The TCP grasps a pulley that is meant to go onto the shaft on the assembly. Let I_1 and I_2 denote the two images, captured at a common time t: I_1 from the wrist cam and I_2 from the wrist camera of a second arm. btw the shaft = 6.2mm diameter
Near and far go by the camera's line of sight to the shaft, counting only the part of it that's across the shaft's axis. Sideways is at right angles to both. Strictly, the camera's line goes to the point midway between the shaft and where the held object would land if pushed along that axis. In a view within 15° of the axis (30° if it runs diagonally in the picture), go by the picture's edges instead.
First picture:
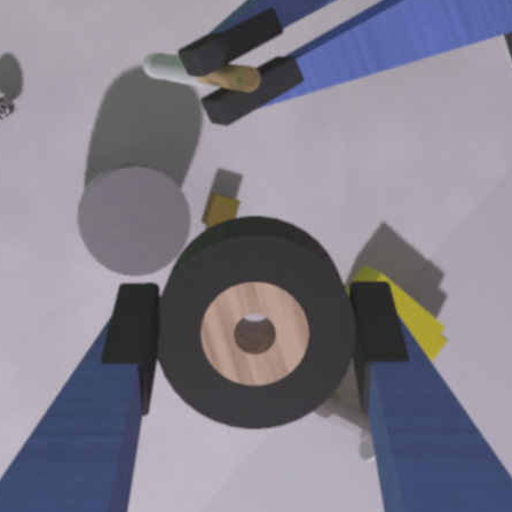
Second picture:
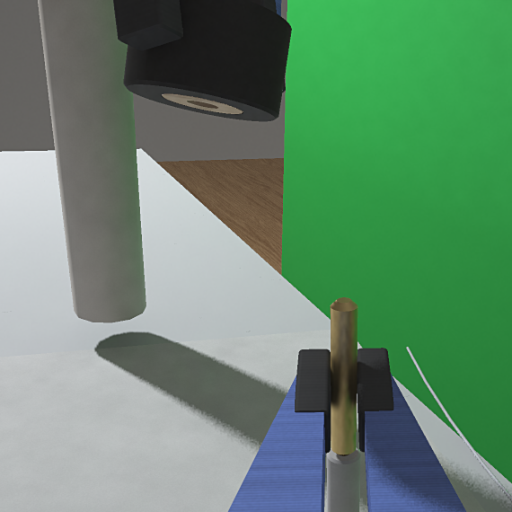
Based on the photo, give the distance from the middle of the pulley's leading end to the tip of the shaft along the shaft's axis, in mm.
38.4 mm
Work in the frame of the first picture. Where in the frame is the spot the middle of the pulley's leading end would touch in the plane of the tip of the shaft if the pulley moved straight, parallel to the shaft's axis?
x=206, y=257
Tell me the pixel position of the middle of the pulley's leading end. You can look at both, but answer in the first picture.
x=254, y=303
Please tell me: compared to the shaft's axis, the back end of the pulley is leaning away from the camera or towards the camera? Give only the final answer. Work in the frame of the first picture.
towards
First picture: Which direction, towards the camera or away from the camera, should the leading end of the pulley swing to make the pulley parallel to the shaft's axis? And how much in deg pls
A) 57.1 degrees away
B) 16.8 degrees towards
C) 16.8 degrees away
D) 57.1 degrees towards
B
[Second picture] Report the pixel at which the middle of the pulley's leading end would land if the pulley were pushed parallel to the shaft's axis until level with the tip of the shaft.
x=215, y=259
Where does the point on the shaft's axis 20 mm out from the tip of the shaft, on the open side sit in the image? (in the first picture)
x=278, y=83
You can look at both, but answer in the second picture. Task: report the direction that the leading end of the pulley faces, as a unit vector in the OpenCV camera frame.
[-0.17, 0.98, 0.14]
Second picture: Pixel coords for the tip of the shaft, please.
x=344, y=300
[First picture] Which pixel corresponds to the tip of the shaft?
x=250, y=79
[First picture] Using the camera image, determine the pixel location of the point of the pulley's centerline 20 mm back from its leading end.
x=254, y=333
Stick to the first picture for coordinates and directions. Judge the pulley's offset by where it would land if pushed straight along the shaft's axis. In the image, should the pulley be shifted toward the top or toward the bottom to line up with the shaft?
Toward the top
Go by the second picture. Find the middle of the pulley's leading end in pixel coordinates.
x=202, y=104
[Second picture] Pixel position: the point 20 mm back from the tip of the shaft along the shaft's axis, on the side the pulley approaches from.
x=344, y=211
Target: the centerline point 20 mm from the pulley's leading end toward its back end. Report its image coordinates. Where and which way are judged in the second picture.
x=214, y=16
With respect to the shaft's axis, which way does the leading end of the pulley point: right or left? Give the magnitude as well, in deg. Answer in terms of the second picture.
left, 11.1 degrees
